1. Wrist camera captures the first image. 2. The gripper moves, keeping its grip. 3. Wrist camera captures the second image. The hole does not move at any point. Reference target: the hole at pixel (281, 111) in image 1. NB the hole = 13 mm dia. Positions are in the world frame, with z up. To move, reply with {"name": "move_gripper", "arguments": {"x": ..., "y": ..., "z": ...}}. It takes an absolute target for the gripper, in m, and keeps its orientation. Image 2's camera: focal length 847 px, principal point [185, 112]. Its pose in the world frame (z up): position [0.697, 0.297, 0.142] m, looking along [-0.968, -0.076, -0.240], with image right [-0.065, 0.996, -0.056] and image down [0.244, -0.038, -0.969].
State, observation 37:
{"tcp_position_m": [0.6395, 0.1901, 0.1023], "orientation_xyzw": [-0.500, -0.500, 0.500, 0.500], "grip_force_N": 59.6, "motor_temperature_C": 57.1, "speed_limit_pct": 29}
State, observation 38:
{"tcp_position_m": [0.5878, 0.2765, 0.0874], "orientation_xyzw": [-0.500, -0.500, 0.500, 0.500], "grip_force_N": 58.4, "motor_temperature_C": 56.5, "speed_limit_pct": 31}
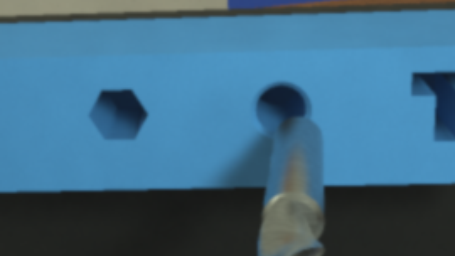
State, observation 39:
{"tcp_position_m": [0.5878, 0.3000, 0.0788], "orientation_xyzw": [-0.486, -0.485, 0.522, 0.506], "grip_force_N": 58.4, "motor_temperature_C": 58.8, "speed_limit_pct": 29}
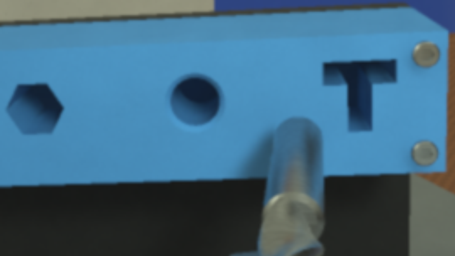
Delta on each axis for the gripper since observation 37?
[-0.0517, 0.1099, -0.0235]
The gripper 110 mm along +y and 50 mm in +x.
{"name": "move_gripper", "arguments": {"x": 0.6378, "y": 0.4100, "z": 0.0788}}
